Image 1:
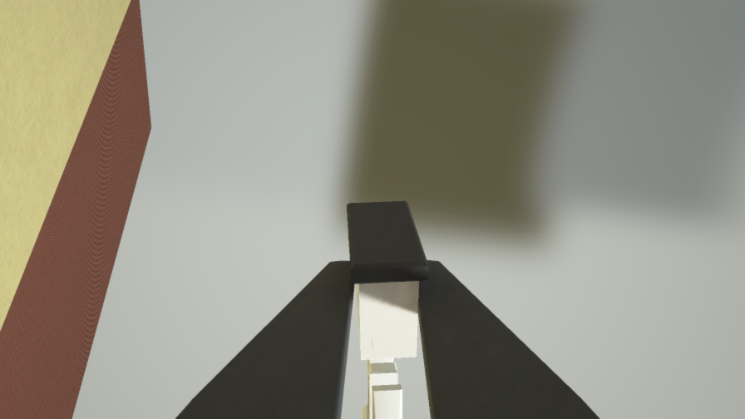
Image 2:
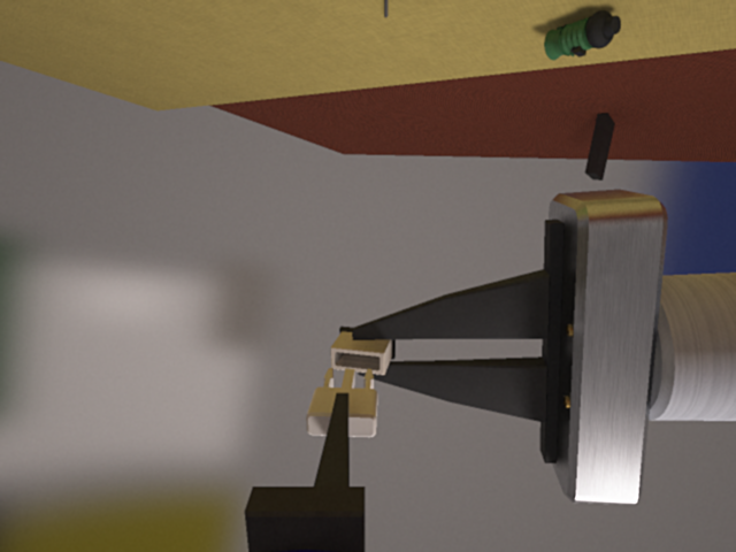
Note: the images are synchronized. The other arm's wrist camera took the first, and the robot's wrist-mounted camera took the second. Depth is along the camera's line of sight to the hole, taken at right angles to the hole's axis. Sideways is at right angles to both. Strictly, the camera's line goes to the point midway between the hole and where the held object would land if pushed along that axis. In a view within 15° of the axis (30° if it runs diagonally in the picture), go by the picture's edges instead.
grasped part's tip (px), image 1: (383, 366)
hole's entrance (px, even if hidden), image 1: (382, 320)
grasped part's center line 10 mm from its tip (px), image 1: (383, 402)
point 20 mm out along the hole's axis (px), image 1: (383, 385)
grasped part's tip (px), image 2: (350, 375)
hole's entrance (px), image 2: (357, 361)
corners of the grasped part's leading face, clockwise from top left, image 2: (328, 367), (372, 368), (371, 382), (328, 381)
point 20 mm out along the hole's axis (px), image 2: (345, 382)
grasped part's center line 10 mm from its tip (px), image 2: (348, 386)
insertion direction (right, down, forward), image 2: [0.22, -0.27, 0.94]
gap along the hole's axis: 13.7 mm
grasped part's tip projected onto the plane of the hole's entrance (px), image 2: (357, 361)
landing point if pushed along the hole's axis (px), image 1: (383, 321)

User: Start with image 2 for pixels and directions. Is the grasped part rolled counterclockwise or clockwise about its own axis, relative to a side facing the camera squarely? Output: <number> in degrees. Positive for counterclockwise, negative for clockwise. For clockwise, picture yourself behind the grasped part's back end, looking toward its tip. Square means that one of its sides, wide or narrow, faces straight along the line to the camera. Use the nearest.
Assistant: 10

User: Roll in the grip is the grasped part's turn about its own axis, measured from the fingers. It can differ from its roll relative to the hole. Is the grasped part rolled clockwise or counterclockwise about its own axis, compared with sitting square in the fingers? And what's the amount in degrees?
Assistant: 0°

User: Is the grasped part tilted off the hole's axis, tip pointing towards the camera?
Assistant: no

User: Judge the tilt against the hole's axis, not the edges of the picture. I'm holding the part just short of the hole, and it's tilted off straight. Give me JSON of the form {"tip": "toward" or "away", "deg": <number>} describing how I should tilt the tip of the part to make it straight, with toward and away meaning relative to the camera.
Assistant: {"tip": "toward", "deg": 5}

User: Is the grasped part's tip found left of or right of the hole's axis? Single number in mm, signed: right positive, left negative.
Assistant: 0.2

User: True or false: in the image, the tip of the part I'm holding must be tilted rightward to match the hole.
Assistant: True
